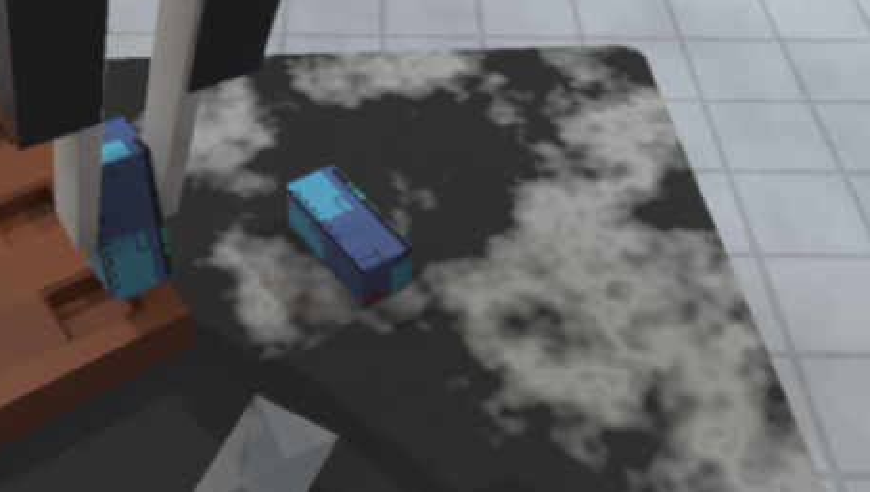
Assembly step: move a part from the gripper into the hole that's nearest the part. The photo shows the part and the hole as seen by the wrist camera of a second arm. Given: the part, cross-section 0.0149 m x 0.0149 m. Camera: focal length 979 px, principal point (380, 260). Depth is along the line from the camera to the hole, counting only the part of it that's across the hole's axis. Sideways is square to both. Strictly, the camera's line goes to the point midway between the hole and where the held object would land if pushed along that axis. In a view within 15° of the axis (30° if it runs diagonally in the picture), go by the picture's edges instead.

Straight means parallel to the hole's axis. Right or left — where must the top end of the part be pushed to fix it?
It must be pushed to the left.

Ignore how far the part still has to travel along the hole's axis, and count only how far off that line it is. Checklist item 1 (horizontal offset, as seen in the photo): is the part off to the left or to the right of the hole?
Right

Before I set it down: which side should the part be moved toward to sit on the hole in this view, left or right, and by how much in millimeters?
Left, 11.0 millimeters

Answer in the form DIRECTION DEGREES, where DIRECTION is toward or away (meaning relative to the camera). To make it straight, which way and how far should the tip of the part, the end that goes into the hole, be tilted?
away 5
